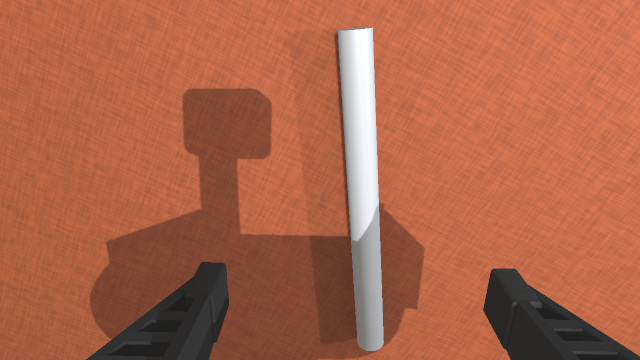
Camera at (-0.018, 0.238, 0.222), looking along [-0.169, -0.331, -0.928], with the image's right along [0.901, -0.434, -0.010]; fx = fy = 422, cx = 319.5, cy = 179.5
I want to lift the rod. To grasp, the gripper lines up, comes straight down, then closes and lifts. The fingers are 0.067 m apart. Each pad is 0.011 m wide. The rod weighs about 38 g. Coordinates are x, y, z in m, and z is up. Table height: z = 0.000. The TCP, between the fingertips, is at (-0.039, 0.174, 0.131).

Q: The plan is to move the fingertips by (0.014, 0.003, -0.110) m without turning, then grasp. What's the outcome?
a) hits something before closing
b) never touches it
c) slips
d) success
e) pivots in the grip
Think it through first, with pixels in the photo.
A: Open fingertips: (296, 135) and (432, 138)
Their height above the table: 0.020 m
Way in: clear.
Between the pads: nothing. They close 0.004 m short of it.
Answer: b

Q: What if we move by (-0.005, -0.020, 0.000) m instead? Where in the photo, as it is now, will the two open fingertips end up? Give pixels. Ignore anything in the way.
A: (248, 346) and (489, 351)

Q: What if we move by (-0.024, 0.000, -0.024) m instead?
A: (178, 265) and (386, 270)

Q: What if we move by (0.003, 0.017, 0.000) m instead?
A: (204, 225) and (478, 231)

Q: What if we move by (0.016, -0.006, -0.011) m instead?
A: (297, 256) and (535, 261)
